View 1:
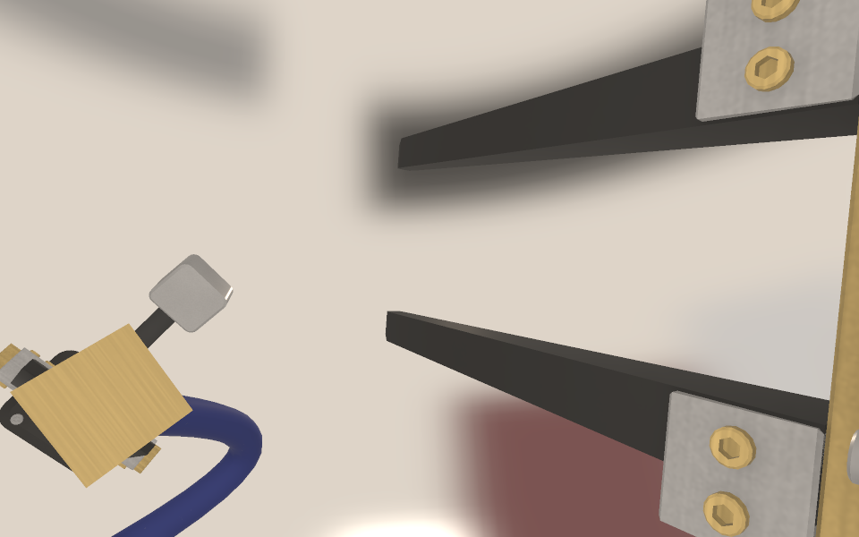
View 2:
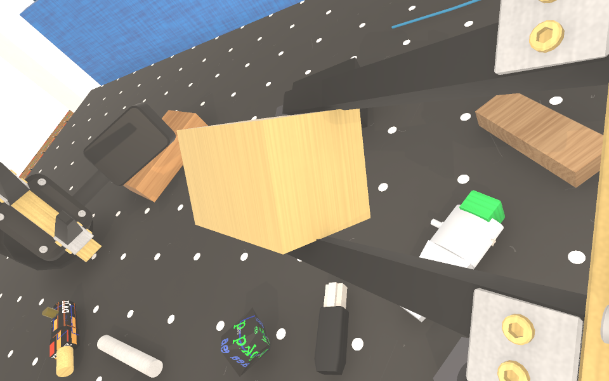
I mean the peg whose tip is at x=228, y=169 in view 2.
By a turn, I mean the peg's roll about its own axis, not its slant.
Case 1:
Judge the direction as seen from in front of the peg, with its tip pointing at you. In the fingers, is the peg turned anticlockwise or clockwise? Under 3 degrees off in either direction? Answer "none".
clockwise

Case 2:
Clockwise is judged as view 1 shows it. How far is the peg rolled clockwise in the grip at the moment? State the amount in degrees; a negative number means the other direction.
15
